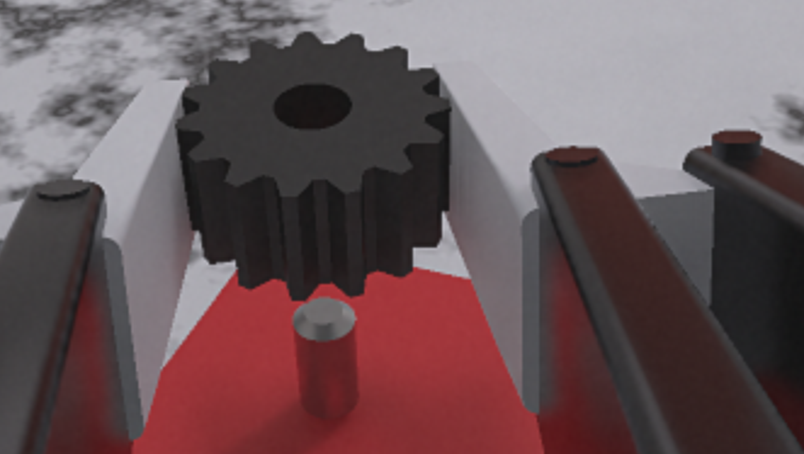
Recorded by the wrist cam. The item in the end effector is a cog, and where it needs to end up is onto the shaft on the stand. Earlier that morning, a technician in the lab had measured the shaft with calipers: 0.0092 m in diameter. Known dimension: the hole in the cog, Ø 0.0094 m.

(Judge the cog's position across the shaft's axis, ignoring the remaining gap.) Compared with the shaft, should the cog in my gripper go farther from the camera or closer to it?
It should go farther from the camera.
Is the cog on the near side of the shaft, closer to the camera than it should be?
Yes
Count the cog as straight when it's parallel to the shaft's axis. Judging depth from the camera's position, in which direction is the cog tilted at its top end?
Toward the camera's position
